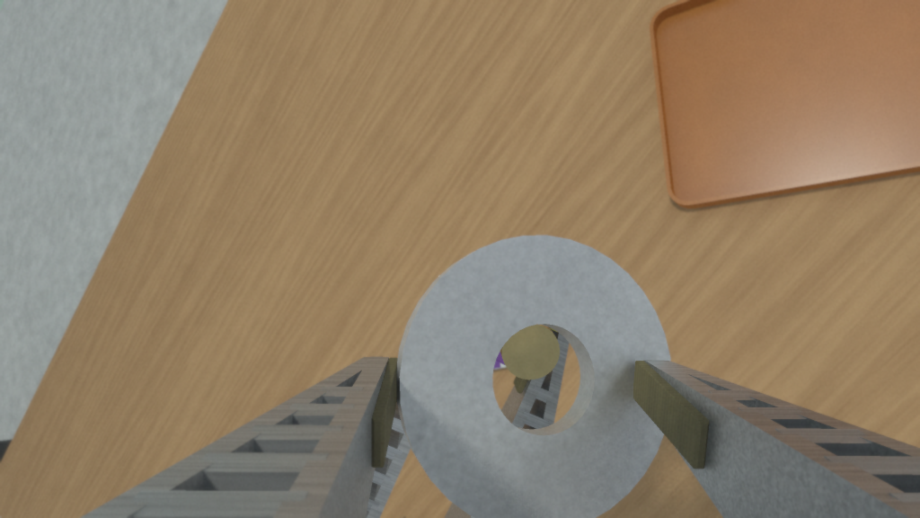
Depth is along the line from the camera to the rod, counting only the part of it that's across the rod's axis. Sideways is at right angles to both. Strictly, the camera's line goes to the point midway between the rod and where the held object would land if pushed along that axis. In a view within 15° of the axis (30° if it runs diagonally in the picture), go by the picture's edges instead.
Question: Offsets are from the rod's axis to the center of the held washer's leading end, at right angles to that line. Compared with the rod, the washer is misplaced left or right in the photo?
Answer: Left
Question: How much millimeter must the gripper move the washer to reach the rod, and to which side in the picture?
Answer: 1.8 mm to the right
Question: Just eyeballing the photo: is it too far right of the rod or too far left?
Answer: It's too far left.
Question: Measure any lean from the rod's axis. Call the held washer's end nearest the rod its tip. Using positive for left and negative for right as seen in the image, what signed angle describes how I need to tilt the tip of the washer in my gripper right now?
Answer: -18°
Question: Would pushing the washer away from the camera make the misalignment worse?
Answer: No
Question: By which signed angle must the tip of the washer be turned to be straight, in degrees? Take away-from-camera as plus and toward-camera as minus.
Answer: -9°
